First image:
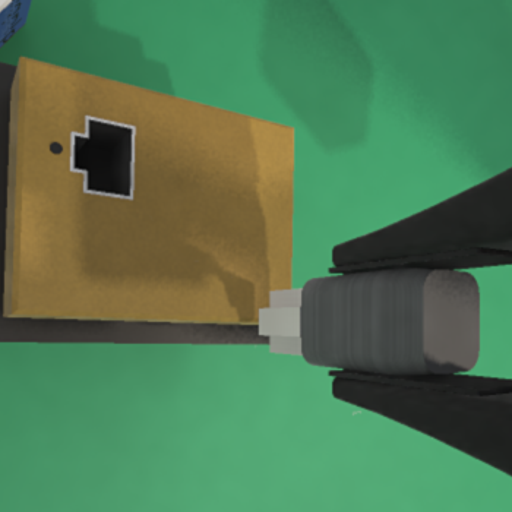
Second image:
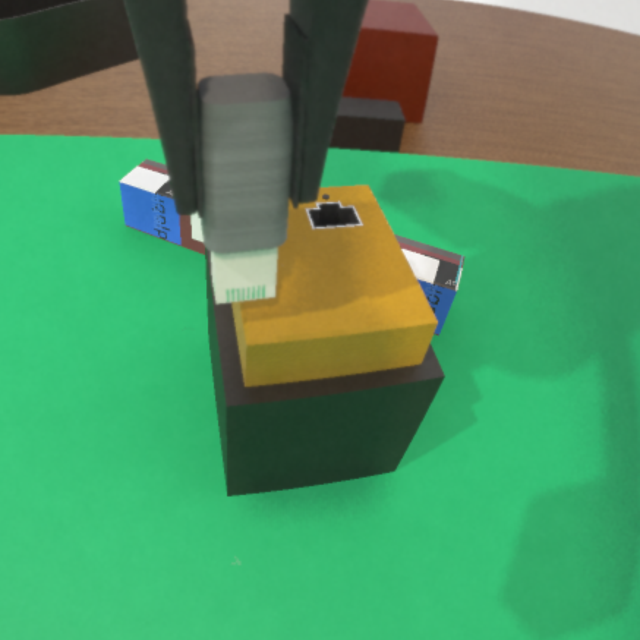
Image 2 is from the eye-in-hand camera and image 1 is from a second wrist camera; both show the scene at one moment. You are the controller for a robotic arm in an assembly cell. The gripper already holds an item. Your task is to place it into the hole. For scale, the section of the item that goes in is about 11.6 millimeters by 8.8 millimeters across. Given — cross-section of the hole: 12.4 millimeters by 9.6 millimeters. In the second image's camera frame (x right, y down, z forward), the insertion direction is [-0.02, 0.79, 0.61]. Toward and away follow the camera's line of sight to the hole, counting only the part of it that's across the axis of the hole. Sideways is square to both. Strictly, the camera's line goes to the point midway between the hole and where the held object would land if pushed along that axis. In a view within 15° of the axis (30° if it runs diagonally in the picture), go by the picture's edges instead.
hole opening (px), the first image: (109, 158)
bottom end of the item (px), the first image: (283, 321)
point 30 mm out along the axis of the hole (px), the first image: (165, 100)
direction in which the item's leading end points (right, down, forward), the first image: [-0.57, 0.00, 0.82]
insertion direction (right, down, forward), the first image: [-0.56, 0.02, 0.83]
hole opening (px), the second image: (333, 217)
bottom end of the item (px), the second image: (243, 289)
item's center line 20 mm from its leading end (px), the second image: (243, 210)
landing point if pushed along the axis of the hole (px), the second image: (242, 316)
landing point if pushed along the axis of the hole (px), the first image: (263, 322)
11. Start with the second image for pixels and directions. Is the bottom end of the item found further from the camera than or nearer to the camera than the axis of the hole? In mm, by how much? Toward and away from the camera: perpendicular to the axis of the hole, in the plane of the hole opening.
37 mm nearer
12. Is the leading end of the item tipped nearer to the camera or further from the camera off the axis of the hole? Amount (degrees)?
1 deg further
